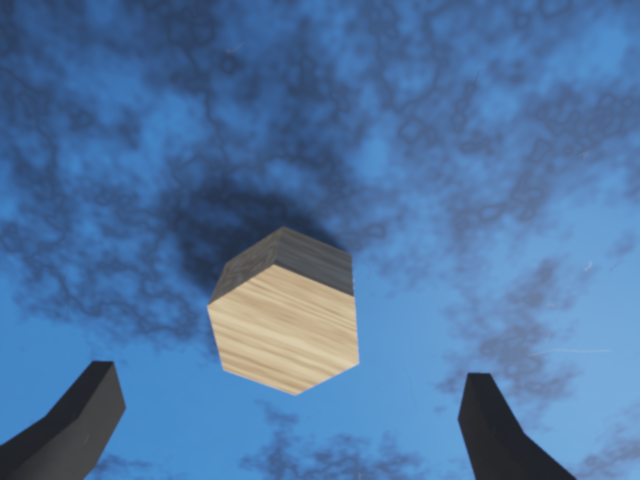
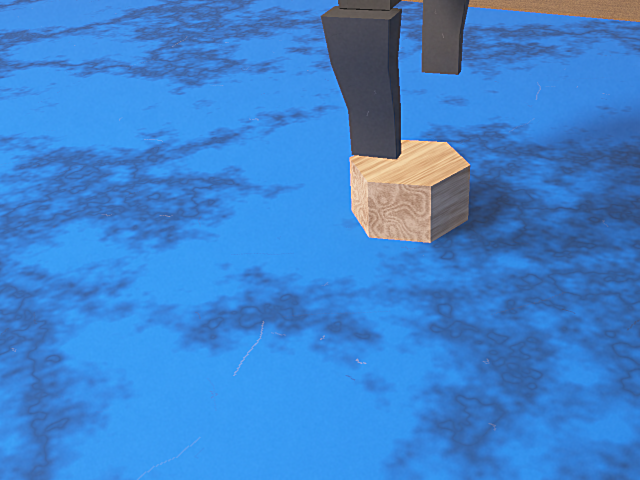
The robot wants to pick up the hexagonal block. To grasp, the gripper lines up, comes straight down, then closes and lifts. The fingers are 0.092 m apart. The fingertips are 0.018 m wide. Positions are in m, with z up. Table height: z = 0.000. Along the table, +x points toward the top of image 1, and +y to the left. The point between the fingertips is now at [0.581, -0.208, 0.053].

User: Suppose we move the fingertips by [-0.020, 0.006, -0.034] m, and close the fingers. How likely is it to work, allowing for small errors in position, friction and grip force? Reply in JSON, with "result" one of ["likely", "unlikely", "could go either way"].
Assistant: {"result": "could go either way"}
